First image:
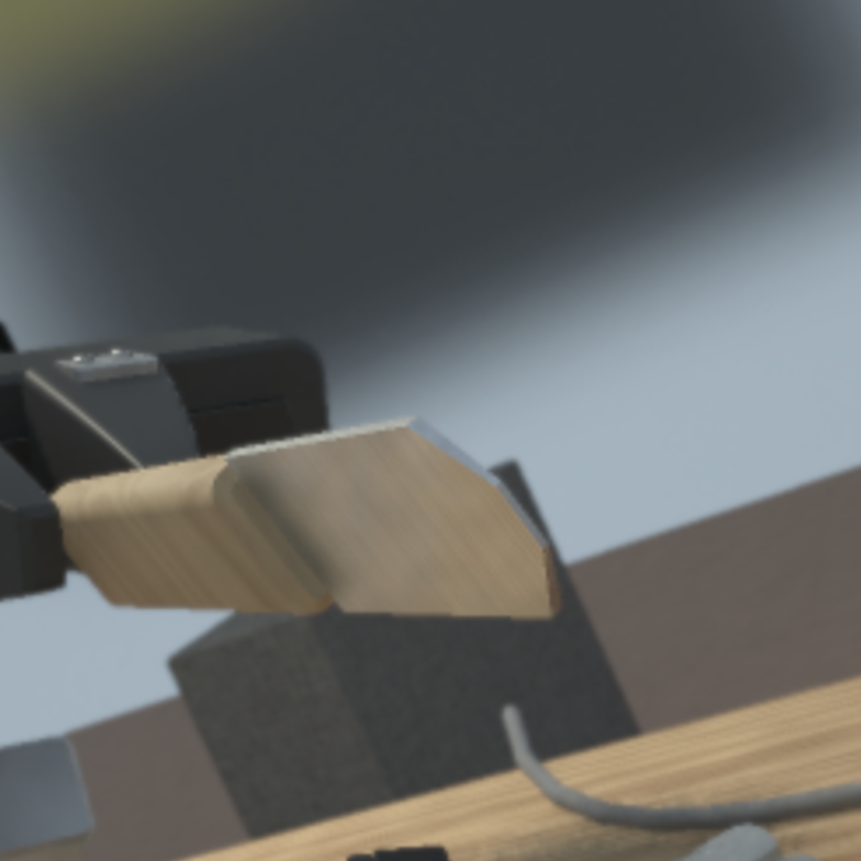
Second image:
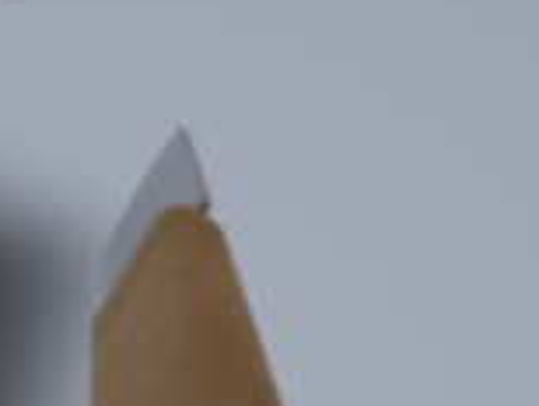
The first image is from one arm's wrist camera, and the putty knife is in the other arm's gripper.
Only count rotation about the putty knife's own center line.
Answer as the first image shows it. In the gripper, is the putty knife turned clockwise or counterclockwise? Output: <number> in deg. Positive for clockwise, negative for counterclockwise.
-31
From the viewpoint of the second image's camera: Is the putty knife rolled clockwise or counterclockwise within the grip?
Clockwise
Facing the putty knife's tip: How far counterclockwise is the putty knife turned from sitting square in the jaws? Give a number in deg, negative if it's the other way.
+31
